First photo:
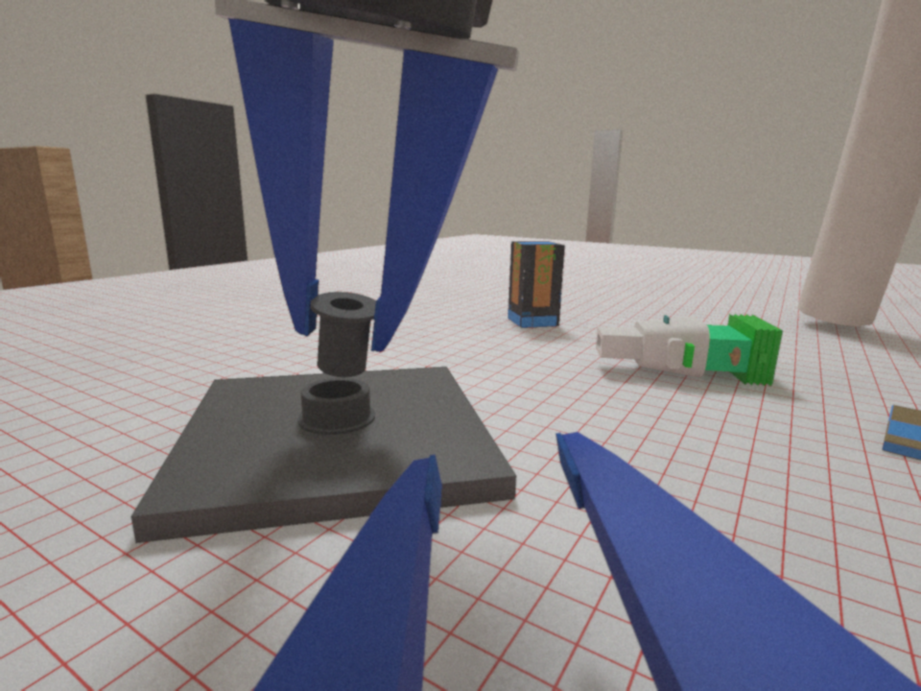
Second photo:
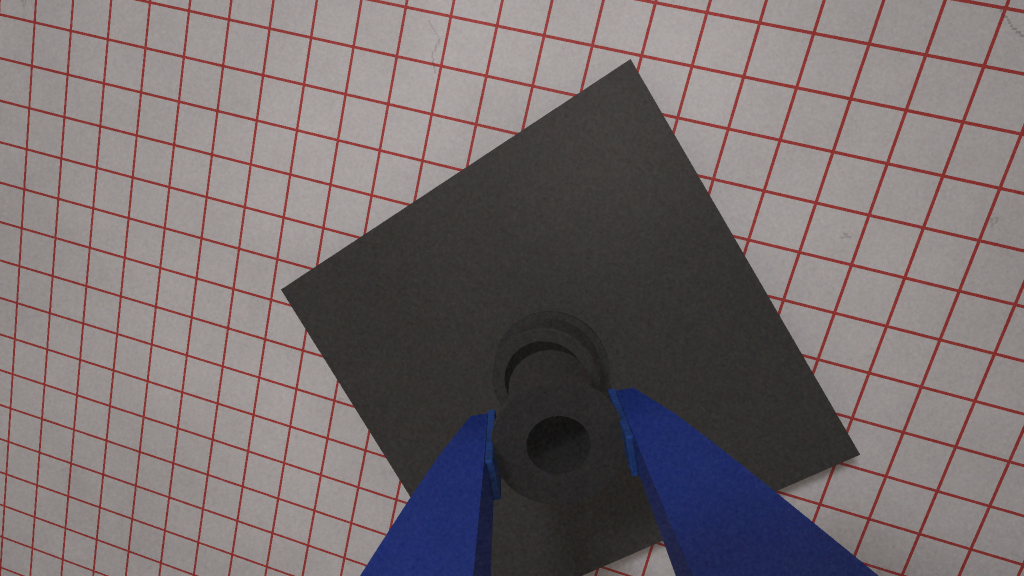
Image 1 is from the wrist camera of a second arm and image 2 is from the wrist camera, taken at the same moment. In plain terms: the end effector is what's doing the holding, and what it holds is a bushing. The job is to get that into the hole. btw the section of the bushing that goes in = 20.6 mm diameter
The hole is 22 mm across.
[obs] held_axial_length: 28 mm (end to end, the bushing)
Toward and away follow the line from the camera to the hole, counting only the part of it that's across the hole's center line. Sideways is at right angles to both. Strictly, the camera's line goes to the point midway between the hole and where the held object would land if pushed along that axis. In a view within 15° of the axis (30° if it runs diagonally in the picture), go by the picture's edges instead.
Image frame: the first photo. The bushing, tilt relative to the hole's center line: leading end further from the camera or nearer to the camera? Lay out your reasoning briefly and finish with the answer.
Leading end at (341, 365)
20 mm back along its center line: (345, 322)
If it were straight, that would be at (339, 319)
The difference has a component of 2.0 px nearer to the camera
At about 0.58 px/mm, that's 2.0 / 0.58 = 3.4 mm
Its rear end leans asin(3.4 / 20) = 10° that way, so its leading end points further from the camera
So: Further

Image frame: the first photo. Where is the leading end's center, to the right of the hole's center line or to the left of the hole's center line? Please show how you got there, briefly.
Leading end at (341, 365), hole at (335, 388)
Gap along the axis ≈ 10.4 mm
Pushed straight in, it lands at (342, 388)
Its miss has a component of 7.4 px to the right
Scale that way ≈ 2.4 px/mm
Offset = 7.4 / 2.4 = 3.1 mm
So: Right

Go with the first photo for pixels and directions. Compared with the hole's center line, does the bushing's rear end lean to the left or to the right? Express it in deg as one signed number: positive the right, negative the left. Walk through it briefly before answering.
Leading end at (341, 365)
20 mm back along its center line: (345, 322)
If it were straight, that would be at (339, 319)
The difference has a component of 5.5 px to the right
At about 2.5 px/mm, that's 5.5 / 2.5 = 2.2 mm
Its rear end leans asin(2.2 / 20) = 6° that way, so its leading end points to the left
So: +6
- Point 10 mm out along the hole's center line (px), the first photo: (334, 366)
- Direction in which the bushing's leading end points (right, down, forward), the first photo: [-0.16, 0.89, 0.42]
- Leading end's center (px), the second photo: (549, 388)
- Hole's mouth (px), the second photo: (544, 381)
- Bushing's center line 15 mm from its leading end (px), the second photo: (554, 416)
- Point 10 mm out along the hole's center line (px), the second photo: (539, 393)
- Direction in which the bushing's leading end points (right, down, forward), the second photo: [0.00, -0.26, 0.97]
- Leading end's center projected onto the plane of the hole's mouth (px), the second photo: (554, 376)
